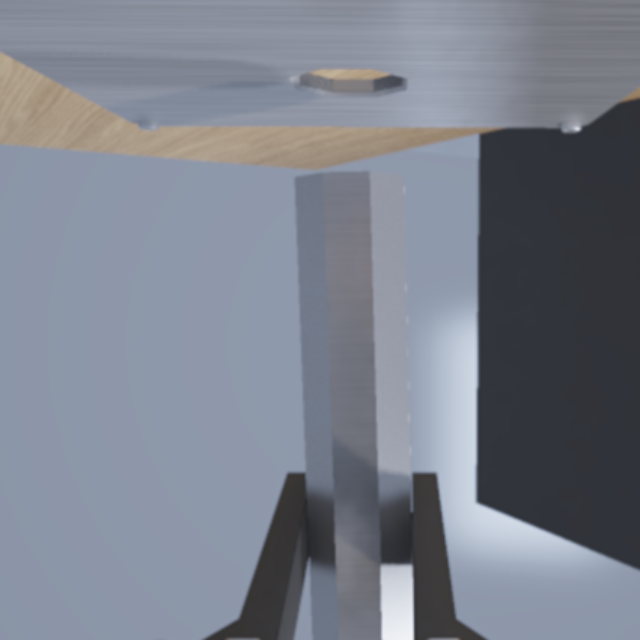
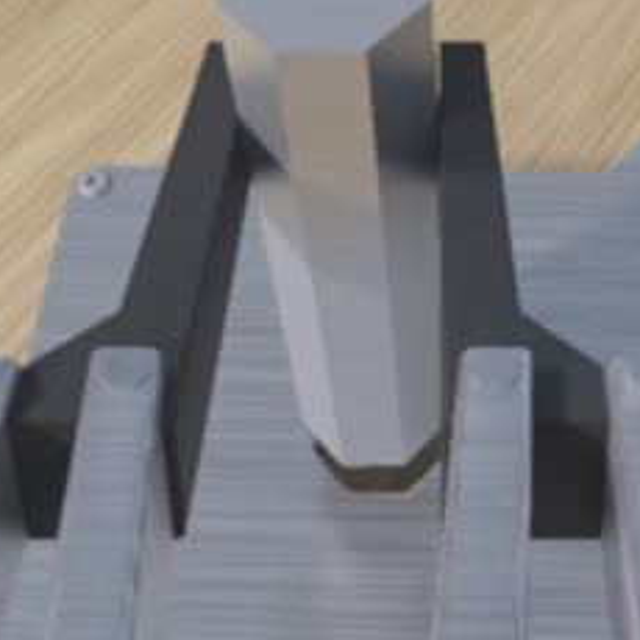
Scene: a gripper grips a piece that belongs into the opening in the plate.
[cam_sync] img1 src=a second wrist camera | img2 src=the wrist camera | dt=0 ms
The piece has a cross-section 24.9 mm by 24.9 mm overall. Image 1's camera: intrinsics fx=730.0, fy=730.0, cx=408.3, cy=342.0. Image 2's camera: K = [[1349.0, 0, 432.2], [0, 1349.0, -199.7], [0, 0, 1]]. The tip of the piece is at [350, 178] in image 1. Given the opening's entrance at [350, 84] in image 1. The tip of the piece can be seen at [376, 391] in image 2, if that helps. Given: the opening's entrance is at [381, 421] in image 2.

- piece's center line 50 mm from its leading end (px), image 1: [357, 388]
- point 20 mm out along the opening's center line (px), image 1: [350, 170]
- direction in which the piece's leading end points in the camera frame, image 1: [-0.02, -0.99, -0.11]
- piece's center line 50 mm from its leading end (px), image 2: [358, 247]
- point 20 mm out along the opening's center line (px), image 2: [378, 374]
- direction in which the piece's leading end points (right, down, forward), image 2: [0.02, 0.73, 0.68]
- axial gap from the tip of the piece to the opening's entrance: 22.4 mm
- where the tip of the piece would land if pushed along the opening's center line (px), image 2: [379, 443]
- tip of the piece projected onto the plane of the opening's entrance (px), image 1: [349, 80]
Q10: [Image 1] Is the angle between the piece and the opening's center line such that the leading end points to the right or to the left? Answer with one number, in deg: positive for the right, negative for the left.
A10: -1.3
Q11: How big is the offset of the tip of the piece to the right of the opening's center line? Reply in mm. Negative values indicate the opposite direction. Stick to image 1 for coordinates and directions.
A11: 0.0
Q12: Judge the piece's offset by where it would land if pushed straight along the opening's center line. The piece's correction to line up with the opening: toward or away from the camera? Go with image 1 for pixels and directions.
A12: Away
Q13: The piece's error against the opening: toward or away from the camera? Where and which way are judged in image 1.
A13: Toward
